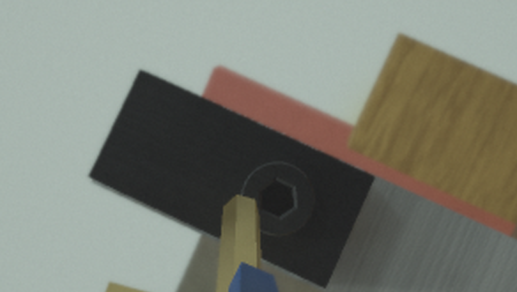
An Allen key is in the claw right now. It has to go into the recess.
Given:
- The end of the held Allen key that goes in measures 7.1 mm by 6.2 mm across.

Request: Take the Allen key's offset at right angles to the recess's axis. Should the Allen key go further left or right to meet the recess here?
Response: right
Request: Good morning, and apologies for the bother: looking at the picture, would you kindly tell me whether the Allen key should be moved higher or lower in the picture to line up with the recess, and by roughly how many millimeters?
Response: Higher, by 2.5 mm
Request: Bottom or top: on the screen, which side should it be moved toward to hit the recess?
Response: top
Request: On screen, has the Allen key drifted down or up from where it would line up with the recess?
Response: Down
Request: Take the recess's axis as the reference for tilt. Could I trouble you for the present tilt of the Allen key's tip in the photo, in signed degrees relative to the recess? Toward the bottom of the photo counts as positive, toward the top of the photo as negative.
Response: -19°
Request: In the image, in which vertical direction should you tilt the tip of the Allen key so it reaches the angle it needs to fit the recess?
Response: Down
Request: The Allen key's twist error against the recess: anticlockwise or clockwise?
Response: The twist error is anticlockwise.
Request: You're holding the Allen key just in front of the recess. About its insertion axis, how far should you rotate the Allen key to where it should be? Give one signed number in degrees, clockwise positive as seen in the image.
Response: +8°
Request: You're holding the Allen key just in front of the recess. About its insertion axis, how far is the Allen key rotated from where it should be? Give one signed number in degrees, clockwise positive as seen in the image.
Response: -8°
